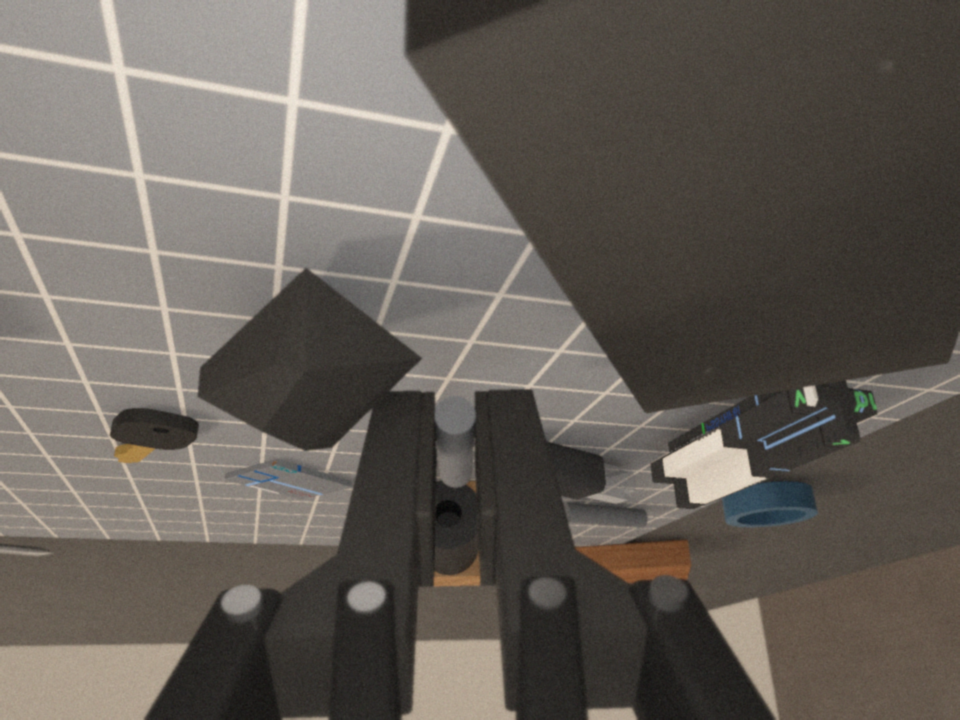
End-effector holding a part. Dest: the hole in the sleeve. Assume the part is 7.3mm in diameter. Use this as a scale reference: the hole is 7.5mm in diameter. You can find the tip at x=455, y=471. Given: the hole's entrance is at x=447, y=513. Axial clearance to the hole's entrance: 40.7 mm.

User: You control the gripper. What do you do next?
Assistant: Move the part 2 mm left. Then push it straight in.

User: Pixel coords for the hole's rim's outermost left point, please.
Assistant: x=433, y=513

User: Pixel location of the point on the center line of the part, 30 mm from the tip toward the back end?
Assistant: x=455, y=424

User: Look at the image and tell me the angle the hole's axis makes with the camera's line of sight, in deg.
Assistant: 13°

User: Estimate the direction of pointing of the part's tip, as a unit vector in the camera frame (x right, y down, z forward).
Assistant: [-0.03, 0.42, 0.91]

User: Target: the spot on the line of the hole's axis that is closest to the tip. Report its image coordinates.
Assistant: x=445, y=469

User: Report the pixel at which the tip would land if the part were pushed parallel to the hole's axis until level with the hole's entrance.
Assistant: x=456, y=514
